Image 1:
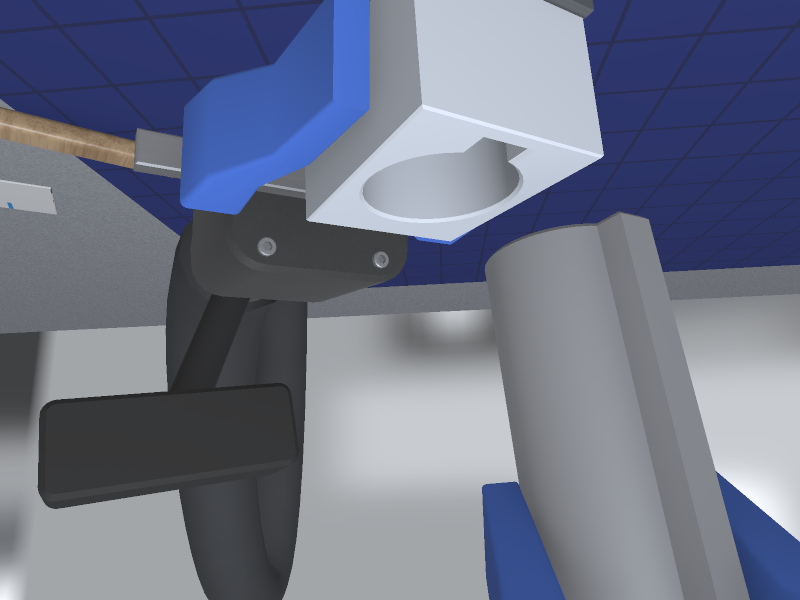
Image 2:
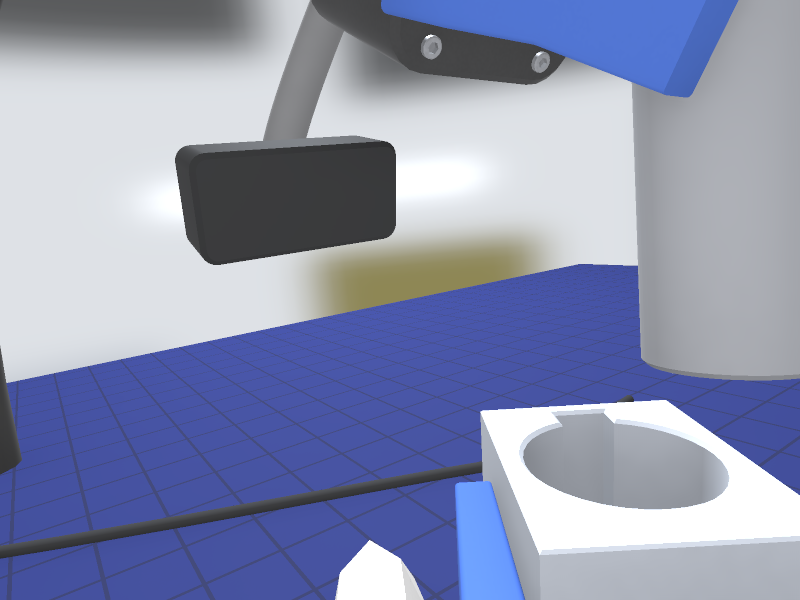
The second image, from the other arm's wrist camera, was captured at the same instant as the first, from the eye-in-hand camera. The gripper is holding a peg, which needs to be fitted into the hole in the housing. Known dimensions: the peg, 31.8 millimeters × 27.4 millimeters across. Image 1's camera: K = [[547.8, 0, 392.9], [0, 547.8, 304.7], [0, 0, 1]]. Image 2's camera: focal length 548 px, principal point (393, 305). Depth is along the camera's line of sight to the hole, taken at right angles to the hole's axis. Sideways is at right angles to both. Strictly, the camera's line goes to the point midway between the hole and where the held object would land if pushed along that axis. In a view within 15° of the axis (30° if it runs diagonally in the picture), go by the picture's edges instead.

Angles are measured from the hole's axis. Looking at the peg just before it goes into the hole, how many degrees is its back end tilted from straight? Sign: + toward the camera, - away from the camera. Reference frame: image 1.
+4°
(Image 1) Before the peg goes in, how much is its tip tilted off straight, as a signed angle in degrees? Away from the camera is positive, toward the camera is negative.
+4°
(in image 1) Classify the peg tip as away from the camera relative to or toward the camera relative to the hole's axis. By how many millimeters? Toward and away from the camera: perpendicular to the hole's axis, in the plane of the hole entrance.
Away, 9 mm
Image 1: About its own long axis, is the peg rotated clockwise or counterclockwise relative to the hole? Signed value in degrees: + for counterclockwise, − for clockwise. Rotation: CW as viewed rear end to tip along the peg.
0
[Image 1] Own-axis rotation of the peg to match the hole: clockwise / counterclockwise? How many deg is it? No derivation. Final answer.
0°
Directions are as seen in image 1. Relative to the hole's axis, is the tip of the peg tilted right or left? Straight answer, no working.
Left
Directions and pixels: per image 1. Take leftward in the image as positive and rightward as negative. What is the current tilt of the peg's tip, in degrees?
3°
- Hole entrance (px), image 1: (440, 192)
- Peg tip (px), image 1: (554, 253)
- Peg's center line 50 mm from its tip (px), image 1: (611, 530)
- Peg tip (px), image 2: (732, 362)
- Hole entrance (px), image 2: (619, 455)
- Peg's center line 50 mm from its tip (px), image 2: (725, 50)
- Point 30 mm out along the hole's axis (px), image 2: (621, 266)
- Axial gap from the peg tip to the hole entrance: 12 mm
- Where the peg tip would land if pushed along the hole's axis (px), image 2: (729, 430)
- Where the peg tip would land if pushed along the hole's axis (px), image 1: (547, 196)
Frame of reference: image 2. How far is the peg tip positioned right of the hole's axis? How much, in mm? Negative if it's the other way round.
16
